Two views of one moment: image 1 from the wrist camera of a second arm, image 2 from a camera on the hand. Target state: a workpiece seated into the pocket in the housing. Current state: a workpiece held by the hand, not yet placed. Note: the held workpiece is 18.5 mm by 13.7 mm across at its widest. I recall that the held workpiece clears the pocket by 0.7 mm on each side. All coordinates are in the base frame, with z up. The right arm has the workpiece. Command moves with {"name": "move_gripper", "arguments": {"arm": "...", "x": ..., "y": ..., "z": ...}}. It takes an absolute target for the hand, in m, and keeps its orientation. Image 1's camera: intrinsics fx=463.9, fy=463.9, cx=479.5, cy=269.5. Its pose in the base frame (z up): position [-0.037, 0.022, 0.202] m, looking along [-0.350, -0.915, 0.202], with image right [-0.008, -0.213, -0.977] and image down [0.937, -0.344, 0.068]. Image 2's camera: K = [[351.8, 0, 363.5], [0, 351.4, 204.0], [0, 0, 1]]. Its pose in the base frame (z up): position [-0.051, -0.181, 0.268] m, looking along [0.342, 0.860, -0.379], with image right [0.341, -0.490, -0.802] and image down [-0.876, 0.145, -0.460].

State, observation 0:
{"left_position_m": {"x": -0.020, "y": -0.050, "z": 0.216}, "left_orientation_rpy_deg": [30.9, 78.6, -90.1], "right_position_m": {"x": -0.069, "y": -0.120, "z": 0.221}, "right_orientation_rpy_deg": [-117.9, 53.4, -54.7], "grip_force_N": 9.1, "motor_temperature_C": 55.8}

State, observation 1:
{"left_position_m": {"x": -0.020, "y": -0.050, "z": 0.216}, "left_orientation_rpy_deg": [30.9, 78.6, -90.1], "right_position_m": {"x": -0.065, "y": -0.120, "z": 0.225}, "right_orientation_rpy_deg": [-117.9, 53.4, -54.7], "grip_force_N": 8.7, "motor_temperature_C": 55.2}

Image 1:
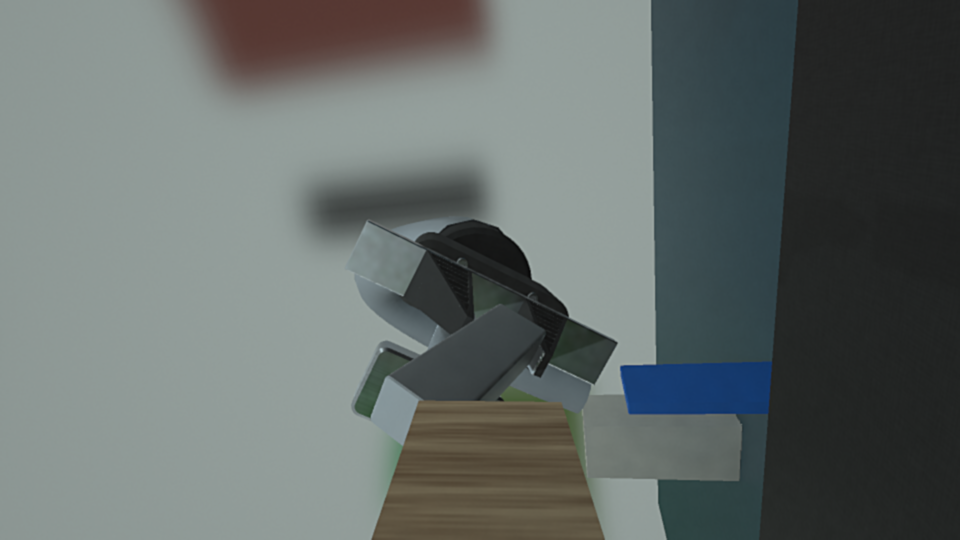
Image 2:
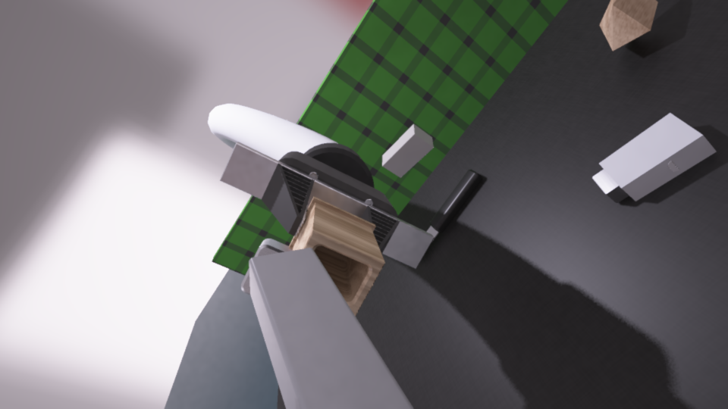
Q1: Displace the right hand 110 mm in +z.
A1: {"name": "move_gripper", "arguments": {"arm": "right", "x": -0.065, "y": -0.120, "z": 0.335}}
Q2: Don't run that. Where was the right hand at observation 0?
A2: {"x": -0.069, "y": -0.120, "z": 0.221}
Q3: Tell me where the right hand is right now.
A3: {"x": -0.065, "y": -0.120, "z": 0.225}
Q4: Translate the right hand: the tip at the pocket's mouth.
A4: {"name": "move_gripper", "arguments": {"arm": "right", "x": -0.059, "y": -0.115, "z": 0.206}}
